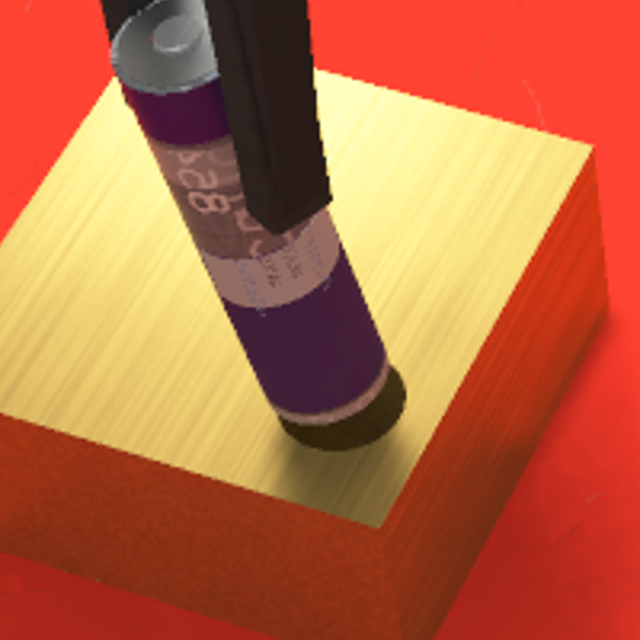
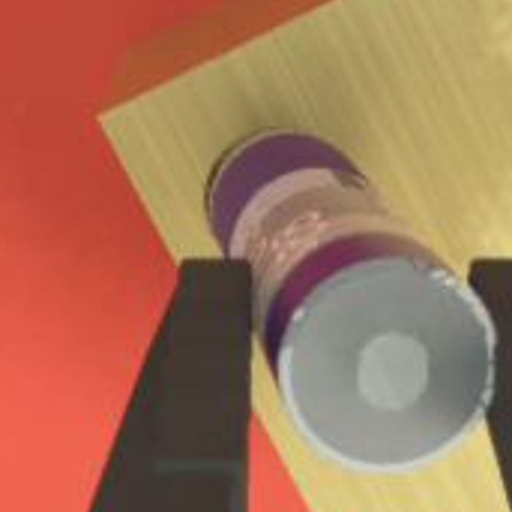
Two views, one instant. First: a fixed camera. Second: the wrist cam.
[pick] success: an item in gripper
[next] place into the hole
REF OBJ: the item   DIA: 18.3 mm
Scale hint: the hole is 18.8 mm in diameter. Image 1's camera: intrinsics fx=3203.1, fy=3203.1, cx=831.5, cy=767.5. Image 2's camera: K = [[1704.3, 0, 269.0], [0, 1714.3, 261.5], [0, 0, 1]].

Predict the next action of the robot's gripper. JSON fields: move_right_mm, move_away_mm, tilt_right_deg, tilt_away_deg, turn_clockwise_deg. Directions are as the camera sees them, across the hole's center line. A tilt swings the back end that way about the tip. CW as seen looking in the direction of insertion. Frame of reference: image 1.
{"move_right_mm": 1.2, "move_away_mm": -0.1, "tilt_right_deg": 8, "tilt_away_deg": -4, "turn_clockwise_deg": 0}
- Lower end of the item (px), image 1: (327, 376)
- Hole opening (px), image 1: (340, 399)
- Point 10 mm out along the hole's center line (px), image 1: (331, 354)
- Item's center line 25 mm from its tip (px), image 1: (274, 256)
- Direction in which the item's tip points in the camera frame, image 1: [0.16, 0.55, 0.82]
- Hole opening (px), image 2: (280, 201)
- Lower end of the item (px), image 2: (286, 206)
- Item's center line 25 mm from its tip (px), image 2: (317, 255)
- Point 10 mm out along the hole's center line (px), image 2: (281, 226)
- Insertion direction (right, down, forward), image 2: [0.00, -0.32, 0.95]
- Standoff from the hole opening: 5.4 mm
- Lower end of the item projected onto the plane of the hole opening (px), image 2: (286, 193)
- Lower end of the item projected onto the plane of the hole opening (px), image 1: (332, 400)

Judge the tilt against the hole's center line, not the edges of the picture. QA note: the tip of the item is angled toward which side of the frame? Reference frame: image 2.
Left

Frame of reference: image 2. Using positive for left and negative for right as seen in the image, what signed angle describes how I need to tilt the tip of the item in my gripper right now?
-7°

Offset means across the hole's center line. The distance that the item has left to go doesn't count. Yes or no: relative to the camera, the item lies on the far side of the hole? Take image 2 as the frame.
No

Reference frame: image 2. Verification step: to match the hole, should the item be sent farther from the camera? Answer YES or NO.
YES
